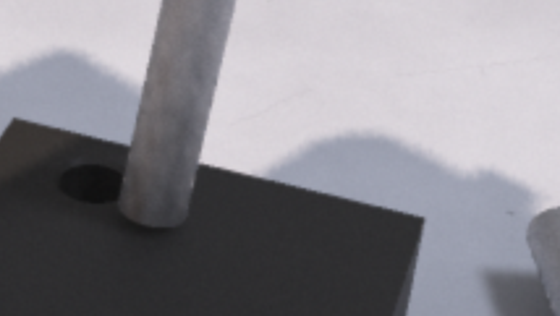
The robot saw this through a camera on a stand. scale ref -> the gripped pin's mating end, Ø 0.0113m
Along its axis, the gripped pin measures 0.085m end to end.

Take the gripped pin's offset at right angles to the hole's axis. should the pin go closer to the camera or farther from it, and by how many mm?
farther from the camera, 8.9 mm

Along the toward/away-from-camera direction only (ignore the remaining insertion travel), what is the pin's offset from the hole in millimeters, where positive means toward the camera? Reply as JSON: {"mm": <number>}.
{"mm": 8.9}

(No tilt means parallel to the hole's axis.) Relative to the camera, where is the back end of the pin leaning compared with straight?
Away from the camera

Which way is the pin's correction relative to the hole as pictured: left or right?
Left

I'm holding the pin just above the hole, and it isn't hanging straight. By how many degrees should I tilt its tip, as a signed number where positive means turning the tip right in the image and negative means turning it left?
6°
